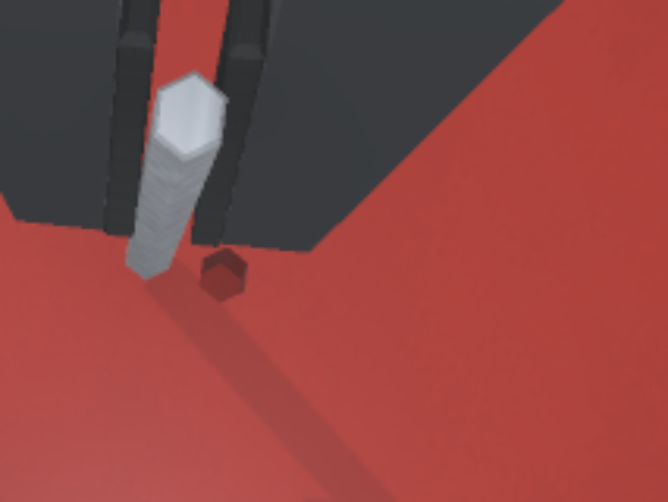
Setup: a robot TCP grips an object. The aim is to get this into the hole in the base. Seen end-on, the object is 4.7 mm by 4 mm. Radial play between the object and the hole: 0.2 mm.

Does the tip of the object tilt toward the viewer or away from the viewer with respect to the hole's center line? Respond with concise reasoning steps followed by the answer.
If it were straight, the object would be seen about 16° from end-on
It's seen about 9° from end-on
Its top leans 16 - 9 = 7° toward the viewer, so its tip points away from the viewer
So: Away
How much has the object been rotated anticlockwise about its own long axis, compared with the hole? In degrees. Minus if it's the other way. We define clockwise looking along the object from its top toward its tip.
0
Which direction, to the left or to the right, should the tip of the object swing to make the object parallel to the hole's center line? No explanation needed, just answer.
Right
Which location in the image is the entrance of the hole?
(223, 275)
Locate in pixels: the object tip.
(148, 253)
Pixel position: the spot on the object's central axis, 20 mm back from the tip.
(160, 211)
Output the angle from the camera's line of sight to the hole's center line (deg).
16°
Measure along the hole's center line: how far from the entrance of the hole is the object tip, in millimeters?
1.8 mm
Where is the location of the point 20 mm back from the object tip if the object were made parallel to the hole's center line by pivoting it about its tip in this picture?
(160, 178)
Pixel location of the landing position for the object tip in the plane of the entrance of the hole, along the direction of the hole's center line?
(147, 259)
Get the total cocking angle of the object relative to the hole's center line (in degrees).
7°
